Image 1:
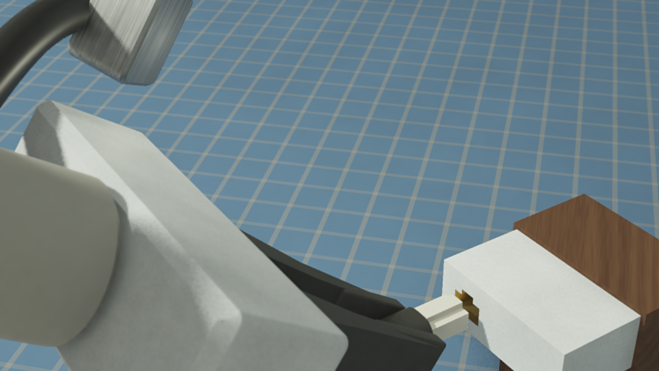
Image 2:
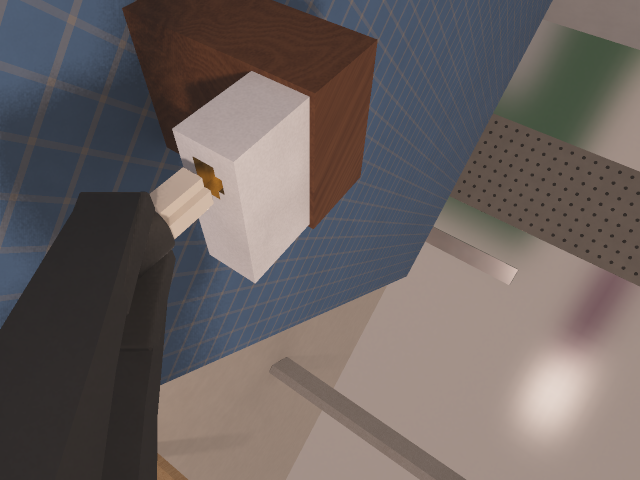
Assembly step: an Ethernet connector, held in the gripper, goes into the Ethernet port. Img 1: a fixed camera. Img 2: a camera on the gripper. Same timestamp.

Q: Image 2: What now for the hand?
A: It's lined up and straight, so slide it straight in.
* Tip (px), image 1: (457,311)
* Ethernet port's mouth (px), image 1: (466,307)
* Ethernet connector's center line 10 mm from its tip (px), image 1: (432,322)
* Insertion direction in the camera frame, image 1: [0.84, -0.30, 0.45]
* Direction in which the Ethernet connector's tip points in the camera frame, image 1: [0.84, -0.30, 0.45]
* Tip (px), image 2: (197,187)
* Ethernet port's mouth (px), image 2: (206,178)
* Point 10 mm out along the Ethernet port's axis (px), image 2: (180,201)
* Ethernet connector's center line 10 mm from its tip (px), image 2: (169,210)
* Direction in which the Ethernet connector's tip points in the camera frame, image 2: [0.57, -0.65, 0.50]
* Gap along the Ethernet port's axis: 4 mm
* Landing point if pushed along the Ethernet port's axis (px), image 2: (207,178)
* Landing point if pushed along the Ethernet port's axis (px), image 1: (466,307)

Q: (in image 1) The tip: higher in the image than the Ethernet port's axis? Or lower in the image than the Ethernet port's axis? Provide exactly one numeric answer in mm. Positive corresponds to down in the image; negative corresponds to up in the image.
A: 0
